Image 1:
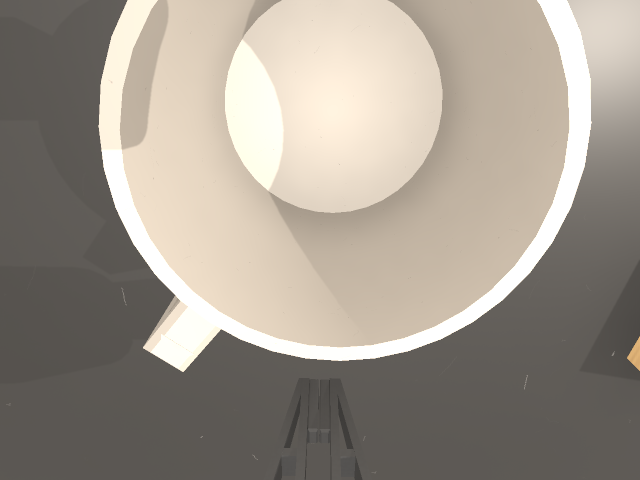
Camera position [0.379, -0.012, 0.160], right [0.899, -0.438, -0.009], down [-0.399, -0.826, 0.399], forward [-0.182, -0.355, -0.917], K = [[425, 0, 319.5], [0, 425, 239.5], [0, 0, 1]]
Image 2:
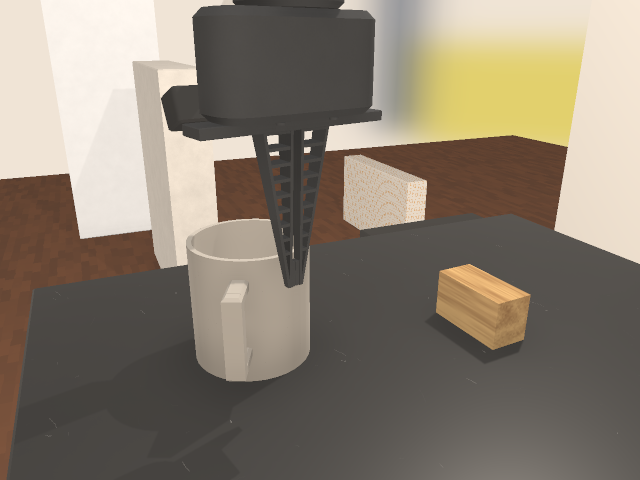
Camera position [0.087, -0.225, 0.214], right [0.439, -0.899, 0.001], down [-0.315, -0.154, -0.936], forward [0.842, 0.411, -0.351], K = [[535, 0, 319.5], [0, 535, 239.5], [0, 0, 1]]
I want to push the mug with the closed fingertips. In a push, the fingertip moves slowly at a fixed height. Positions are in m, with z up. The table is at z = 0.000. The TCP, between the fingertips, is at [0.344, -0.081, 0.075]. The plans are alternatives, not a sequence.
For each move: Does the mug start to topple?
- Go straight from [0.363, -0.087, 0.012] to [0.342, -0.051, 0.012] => No
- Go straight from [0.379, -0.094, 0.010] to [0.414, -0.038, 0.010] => No
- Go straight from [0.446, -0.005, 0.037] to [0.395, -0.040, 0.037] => No
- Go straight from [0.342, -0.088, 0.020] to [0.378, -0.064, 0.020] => No
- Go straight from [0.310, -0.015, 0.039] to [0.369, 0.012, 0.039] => No
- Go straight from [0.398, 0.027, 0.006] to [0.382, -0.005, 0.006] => No
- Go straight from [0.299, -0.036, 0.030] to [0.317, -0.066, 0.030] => No
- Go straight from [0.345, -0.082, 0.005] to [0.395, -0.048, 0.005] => No
